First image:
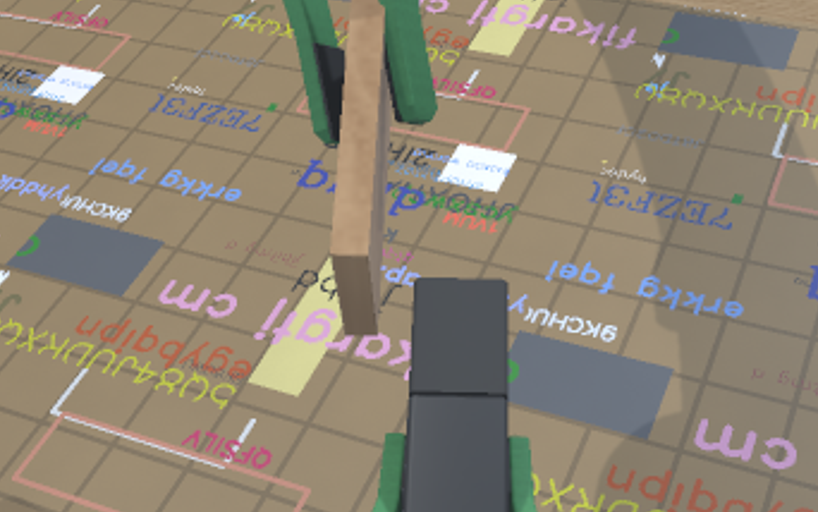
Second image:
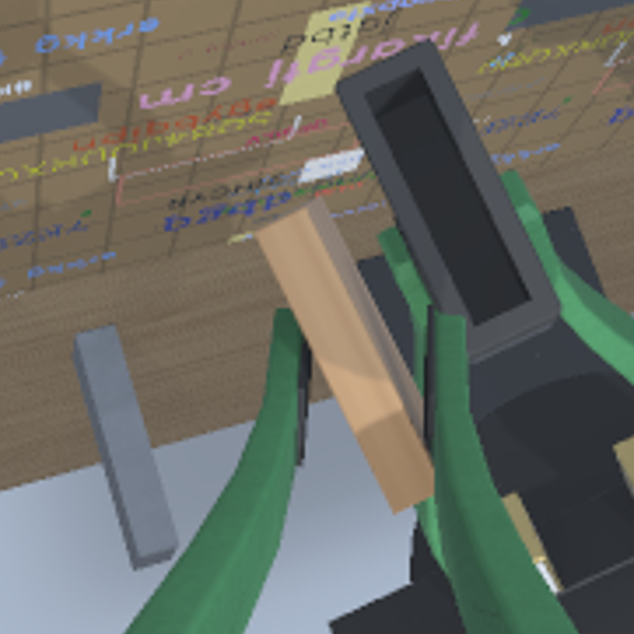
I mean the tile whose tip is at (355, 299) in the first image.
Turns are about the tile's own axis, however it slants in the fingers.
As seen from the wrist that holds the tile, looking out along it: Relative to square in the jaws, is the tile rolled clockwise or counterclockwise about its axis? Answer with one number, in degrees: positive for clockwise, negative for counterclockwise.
-29
